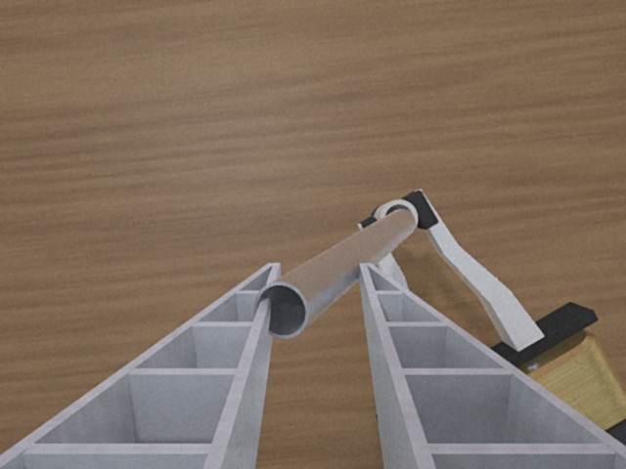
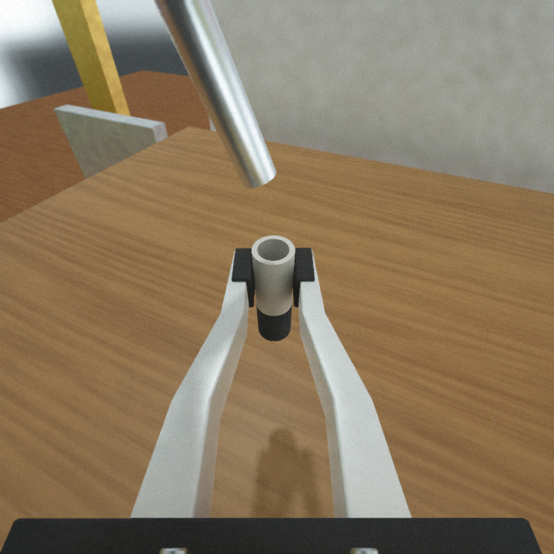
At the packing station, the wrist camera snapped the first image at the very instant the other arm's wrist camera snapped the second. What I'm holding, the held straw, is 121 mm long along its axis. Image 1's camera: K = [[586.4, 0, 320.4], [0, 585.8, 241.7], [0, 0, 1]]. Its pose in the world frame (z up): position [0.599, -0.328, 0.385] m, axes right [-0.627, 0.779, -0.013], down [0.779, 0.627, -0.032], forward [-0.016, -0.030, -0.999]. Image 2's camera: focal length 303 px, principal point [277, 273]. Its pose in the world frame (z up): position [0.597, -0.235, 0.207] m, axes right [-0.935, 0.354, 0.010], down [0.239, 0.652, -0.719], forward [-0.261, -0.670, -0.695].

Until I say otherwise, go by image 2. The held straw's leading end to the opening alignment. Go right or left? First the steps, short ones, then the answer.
Leading end at [259, 177], opening at [273, 249]
Gap along the axis ≈ 29.3 mm
Pushed straight in, it lands at [262, 250]
Its miss has a component of 10.5 px left
Scale that way ≈ 2.71 px/mm
Offset = 10.5 / 2.71 = 3.9 mm
=> right

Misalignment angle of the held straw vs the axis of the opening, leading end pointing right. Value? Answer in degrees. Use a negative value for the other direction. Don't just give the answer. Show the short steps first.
Leading end at [259, 177]
30 mm back along its center line: [209, 64]
If it were straight, that would be at [253, 56]
The difference has a component of 44.8 px left
At about 4.39 px/mm, that's 44.8 / 4.39 = 10.2 mm
Its back end leans asin(10.2 / 30) = 20° that way, so its leading end points right
=> 20
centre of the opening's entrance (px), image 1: [399, 218]
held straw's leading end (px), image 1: [401, 223]
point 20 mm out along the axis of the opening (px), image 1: [405, 217]
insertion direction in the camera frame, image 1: [0.00, -0.02, 1.00]
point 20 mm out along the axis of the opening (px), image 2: [272, 203]
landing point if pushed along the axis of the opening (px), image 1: [391, 224]

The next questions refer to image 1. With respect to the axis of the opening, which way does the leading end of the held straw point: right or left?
right
